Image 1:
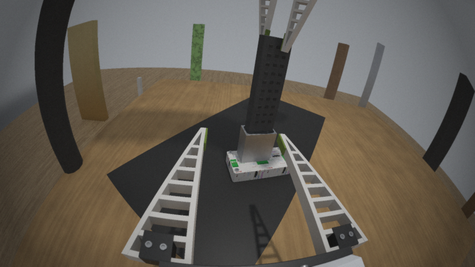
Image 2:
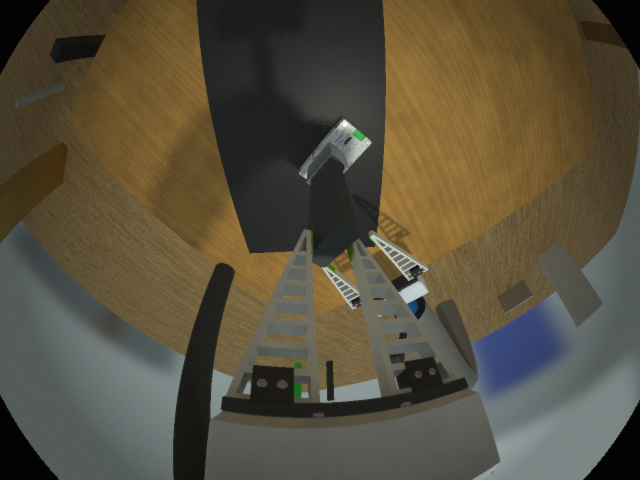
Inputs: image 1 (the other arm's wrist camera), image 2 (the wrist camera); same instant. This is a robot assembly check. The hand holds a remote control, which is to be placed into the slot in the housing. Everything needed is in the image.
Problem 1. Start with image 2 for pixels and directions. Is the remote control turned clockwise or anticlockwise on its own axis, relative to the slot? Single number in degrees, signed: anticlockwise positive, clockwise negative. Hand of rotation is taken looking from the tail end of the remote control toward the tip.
0

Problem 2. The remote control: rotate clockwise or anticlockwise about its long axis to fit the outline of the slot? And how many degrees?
0 deg

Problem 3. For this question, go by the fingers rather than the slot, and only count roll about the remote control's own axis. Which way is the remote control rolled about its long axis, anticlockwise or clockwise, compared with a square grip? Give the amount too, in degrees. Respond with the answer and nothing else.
30 deg clockwise

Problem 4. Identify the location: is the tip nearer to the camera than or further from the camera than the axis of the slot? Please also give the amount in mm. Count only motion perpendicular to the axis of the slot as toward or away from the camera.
1 mm nearer

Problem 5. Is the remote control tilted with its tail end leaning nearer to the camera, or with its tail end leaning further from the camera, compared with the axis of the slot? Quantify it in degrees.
0 deg
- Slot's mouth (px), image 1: (259, 129)
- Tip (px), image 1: (258, 128)
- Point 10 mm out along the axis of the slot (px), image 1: (260, 123)
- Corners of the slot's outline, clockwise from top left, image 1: (242, 125), (269, 125), (275, 132), (247, 134)
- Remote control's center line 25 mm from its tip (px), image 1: (261, 113)
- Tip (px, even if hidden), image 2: (326, 173)
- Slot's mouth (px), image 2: (327, 174)
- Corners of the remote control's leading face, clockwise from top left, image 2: (330, 157), (342, 166), (321, 189), (310, 181)
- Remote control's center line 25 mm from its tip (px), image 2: (326, 182)
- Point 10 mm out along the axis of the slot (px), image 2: (327, 177)
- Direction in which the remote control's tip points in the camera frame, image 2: [-0.01, -0.62, 0.78]
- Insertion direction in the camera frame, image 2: [-0.01, -0.62, 0.78]
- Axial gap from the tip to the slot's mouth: 1 mm
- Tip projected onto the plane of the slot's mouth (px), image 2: (326, 173)
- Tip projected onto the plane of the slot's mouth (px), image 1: (258, 128)
